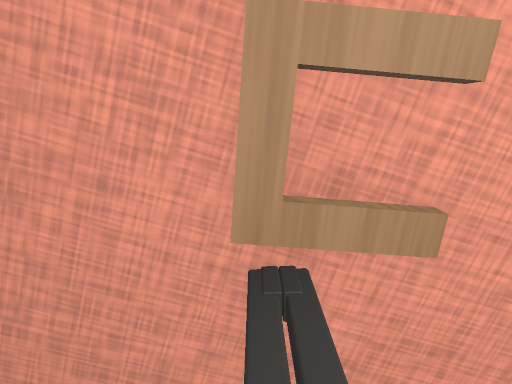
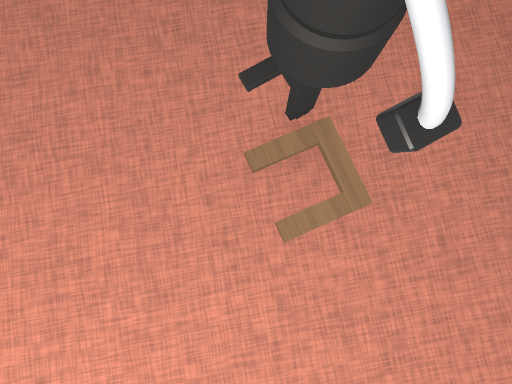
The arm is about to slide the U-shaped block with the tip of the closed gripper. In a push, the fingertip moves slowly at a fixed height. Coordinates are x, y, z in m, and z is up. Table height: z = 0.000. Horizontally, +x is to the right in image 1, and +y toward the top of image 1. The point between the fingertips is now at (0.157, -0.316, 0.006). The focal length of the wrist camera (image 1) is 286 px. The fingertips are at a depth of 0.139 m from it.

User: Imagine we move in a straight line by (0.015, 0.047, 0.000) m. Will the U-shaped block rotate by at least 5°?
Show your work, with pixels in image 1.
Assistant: The push goes from (278, 278) to (313, 185).
In image 1, it goes mostly up.
The center of mass is at (329, 139).
The push's line passes through the center of mass.
Pushing up, through the center of mass, slides it with almost no turn.
Answer: No
